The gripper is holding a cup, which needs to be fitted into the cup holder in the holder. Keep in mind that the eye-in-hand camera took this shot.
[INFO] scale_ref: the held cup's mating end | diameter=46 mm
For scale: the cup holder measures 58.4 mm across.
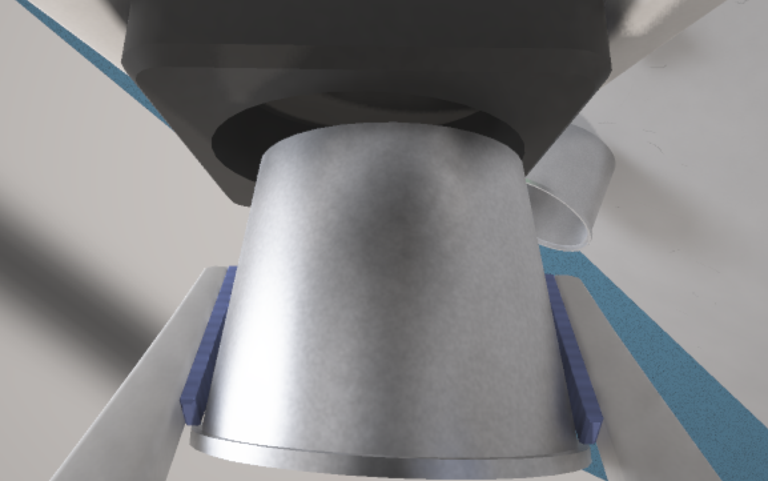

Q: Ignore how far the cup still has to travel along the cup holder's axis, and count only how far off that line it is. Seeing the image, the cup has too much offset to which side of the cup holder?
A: The right

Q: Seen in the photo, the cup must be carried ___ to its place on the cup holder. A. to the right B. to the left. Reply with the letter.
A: B

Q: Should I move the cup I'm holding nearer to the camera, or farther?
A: I should move it farther.

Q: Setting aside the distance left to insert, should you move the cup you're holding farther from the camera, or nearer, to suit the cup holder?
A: Farther
